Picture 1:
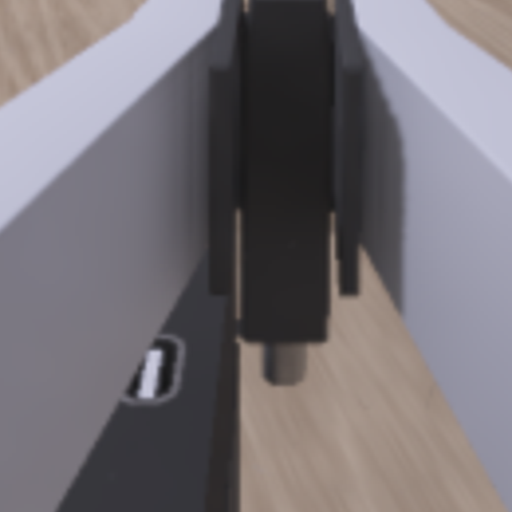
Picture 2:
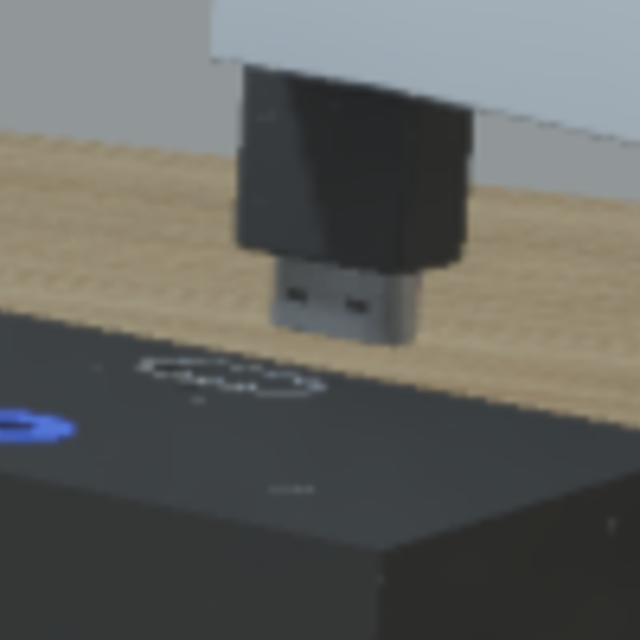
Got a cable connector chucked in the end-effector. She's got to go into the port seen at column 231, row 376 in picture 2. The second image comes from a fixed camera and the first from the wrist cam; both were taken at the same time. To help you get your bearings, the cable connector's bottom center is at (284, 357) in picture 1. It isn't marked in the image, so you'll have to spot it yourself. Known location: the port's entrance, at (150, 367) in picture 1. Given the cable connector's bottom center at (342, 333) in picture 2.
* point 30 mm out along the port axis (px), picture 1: (147, 134)
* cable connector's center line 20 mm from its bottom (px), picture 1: (285, 204)
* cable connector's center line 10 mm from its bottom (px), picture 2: (351, 209)
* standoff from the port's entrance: 1 mm
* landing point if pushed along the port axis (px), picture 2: (341, 349)
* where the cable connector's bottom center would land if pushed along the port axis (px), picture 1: (284, 367)

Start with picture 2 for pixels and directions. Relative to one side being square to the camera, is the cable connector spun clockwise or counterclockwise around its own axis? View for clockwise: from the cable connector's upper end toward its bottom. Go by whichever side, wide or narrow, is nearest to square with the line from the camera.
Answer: clockwise

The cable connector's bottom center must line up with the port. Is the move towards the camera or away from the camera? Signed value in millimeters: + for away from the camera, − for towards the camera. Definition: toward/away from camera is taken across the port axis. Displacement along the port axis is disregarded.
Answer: -14

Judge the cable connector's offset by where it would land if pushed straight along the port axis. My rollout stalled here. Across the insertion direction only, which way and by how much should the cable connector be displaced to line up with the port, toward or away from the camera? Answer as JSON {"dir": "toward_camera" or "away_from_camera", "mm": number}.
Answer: {"dir": "toward_camera", "mm": 14}

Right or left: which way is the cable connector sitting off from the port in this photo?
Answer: right

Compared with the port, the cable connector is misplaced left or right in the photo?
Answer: Right

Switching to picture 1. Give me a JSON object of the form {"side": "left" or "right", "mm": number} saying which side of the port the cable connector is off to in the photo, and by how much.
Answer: {"side": "right", "mm": 16}
